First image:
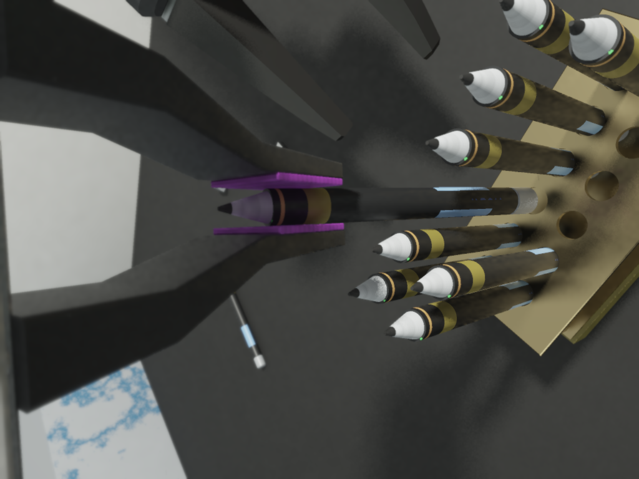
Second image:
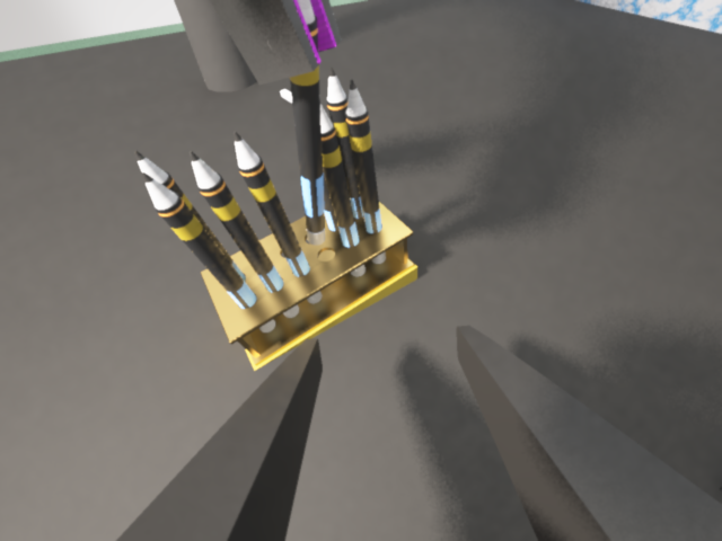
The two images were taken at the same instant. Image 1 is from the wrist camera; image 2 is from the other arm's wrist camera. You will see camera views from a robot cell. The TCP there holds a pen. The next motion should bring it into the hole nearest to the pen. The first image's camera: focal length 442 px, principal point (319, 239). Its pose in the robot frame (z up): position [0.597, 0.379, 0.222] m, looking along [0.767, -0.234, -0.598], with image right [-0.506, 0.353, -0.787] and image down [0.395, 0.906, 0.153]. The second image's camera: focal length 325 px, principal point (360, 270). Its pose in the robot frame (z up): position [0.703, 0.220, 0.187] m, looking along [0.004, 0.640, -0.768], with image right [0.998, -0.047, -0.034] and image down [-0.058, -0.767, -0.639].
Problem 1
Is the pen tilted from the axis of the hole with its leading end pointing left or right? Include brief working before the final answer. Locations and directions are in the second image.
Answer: Leading end at (316, 239)
50 mm back along its center line: (311, 170)
If it were straight, that would be at (289, 165)
The difference has a component of 19.1 px right
At about 2.26 px/mm, that's 19.1 / 2.26 = 8.5 mm
Its back end leans asin(8.5 / 50) = 10° that way, so its leading end points left
Final answer: left

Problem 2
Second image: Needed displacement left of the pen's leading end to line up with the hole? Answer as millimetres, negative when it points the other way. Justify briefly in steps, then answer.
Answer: Leading end at (316, 239), hole at (326, 254)
Gap along the axis ≈ 12.6 mm
Pushed straight in, it lands at (321, 253)
Its miss has a component of 3.8 px left
Scale that way ≈ 1.67 px/mm
Offset = 3.8 / 1.67 = 2.3 mm
Final answer: -2.3

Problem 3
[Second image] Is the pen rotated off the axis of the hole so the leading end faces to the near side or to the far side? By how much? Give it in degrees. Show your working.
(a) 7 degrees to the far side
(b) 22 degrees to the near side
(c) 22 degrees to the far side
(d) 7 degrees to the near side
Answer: If it were straight, the pen would be seen about 44° from end-on
It's seen about 37° from end-on
Its back end leans 44 - 37 = 7° to the near side, so its leading end points to the far side
Final answer: a

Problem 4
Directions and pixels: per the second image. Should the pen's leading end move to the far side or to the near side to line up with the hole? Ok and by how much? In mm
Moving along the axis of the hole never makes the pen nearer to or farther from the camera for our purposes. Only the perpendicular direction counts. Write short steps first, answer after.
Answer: The second image: leading end at (316, 239), hole at (326, 254)
The first image: leading end at (527, 200), hole at (533, 200)
Let g be the gap along the axis, d the offset away from the second image's camera, and s the offset to the right in the second image
s ≈ -2.3 mm
In the second image it looks 9.8 mm out along the axis: 0.66 g + 0.75 d + 0.01 s = 9.8
In the first image it looks 2.1 mm out along the axis: 0.39 g - 0.64 d + 0.66 s = 2.1
Solving: g = 12.6 mm, d = 2.0 mm
Final answer: near side, 2.0 mm

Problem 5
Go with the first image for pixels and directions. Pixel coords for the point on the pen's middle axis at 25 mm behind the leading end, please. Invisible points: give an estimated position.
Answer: (481, 201)

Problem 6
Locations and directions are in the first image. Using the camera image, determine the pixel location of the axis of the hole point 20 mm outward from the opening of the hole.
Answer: (510, 200)

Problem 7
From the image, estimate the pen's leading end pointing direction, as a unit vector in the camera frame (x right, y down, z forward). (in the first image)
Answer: [0.87, -0.06, 0.48]

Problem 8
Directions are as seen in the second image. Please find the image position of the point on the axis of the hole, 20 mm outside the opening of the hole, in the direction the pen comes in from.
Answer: (318, 231)

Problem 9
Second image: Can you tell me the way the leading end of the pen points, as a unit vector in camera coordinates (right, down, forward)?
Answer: [-0.07, 0.53, 0.85]

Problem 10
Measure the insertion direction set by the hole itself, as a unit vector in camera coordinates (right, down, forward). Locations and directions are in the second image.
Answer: [0.13, 0.58, 0.80]

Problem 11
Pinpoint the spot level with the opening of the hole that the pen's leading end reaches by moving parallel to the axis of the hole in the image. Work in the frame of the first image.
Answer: (541, 200)
